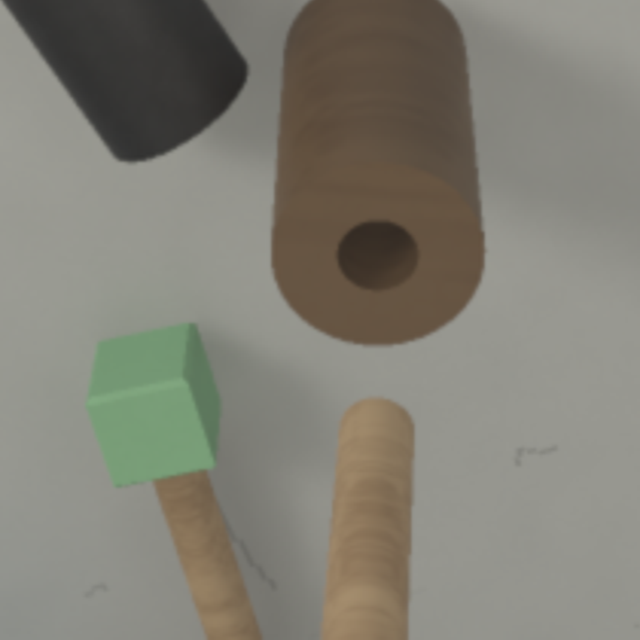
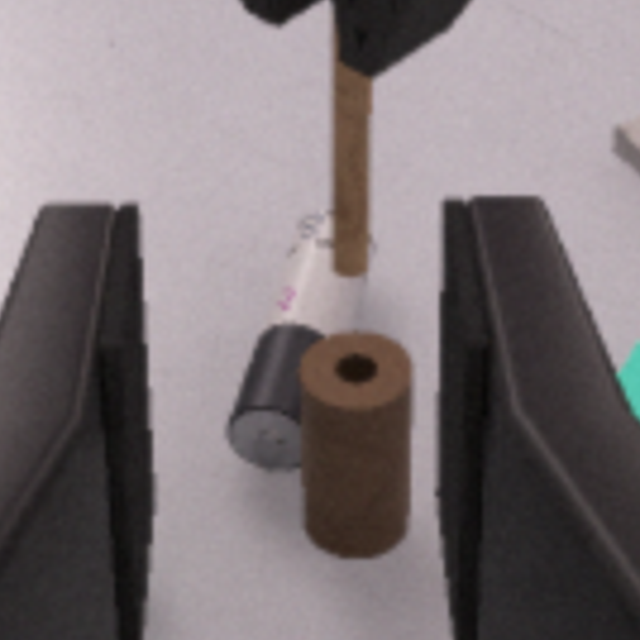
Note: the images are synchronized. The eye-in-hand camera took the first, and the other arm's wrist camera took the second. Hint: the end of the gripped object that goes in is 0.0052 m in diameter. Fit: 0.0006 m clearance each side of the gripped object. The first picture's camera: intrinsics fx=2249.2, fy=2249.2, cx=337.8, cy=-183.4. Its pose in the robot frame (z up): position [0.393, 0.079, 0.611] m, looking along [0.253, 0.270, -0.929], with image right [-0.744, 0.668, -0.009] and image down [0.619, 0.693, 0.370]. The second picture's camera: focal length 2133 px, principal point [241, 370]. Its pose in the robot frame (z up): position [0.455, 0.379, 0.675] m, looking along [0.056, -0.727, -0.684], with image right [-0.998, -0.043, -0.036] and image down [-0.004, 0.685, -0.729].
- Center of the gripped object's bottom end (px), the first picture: [376, 430]
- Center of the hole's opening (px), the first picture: [377, 255]
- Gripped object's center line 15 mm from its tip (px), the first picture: [368, 566]
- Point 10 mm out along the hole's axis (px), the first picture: [378, 330]
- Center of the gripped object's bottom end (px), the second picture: [349, 267]
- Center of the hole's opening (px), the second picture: [356, 368]
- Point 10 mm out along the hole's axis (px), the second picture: [356, 317]
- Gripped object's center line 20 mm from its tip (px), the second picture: [351, 146]
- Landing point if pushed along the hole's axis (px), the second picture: [349, 372]
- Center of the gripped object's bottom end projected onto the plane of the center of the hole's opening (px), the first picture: [374, 268]
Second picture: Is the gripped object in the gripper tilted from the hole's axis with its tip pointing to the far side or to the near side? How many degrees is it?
4° to the near side
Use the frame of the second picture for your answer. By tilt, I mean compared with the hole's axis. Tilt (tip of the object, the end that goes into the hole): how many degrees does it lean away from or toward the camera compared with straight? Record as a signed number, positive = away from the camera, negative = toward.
-4°
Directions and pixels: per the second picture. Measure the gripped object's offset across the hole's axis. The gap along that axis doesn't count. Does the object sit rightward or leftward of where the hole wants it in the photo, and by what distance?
Leftward, 1.0 mm
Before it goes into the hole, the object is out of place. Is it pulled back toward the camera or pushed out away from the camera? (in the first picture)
Pushed out
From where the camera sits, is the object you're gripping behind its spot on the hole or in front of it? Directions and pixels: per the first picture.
Behind
